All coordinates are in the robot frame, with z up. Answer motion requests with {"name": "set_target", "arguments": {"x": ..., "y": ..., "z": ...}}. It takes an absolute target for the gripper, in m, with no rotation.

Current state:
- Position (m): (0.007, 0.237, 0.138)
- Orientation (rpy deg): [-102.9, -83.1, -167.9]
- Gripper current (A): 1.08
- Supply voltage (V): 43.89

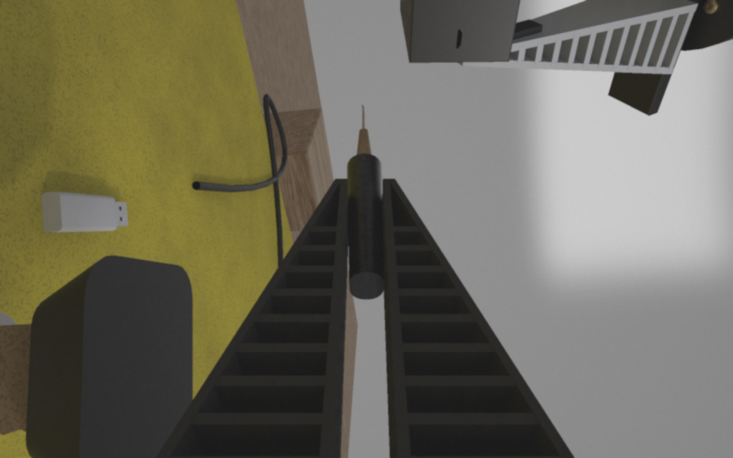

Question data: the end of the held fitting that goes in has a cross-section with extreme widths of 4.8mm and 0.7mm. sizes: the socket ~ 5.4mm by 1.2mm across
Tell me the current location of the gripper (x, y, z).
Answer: (0.007, 0.237, 0.138)
